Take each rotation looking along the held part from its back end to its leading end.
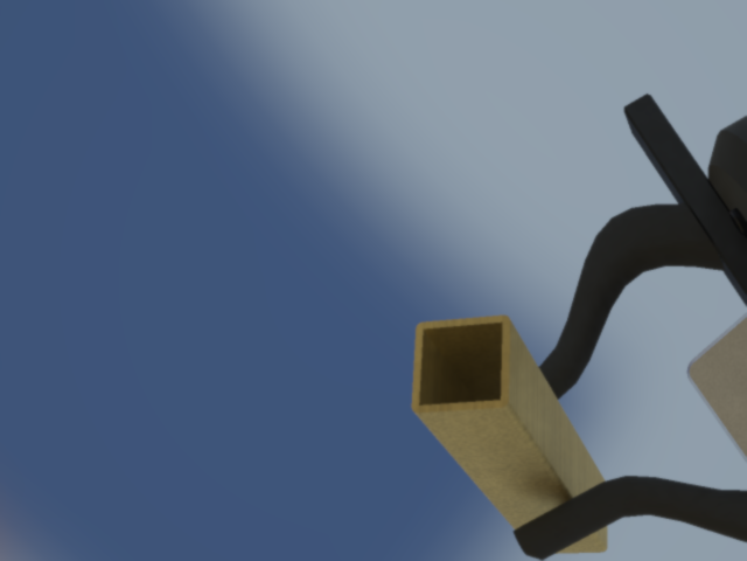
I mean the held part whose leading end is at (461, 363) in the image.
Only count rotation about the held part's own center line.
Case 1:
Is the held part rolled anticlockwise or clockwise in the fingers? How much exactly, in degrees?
26 degrees anticlockwise
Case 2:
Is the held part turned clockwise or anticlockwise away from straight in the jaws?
Anticlockwise
